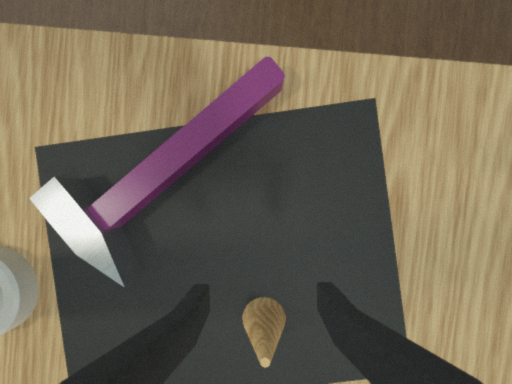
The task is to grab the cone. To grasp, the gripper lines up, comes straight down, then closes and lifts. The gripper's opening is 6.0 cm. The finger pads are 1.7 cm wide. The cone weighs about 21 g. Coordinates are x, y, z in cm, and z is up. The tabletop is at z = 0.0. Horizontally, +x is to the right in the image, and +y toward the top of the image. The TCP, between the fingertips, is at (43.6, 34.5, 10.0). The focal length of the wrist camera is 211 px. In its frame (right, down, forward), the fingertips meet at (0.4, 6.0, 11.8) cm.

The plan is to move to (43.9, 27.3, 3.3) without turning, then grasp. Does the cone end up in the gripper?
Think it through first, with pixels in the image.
Open fingertips: (231, 340) and (299, 339)
Their height above the table: 3.3 cm
Way in: clear.
The fingers overlap it by 2.2 cm from their tips.
Width at the pads: 2.1 cm
Once gripped, the pads press on it about 20° from head-on.
Weight: about 21 g
Center of mass: (264, 329), 0.1 cm horizontally from the middle of where it's gripped
The pads can hold that.
Answer: Yes.

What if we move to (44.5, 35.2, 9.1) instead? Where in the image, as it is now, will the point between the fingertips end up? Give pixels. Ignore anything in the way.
(278, 278)

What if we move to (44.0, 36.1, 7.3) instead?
(267, 254)
